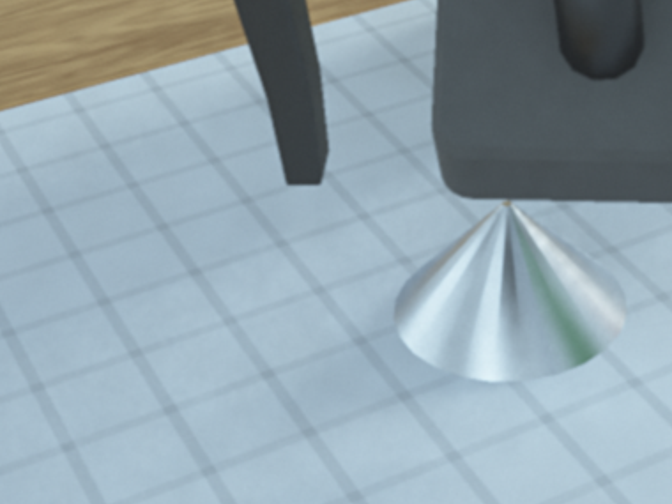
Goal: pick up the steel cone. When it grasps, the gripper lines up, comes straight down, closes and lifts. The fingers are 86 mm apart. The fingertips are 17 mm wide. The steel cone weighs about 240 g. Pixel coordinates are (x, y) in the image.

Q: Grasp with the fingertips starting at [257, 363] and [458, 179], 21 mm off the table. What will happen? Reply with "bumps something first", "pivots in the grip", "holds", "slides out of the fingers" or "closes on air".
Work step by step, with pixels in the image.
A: Way in: clear.
Between the pads: nothing. They close 7 mm to the side of it.
Answer: closes on air
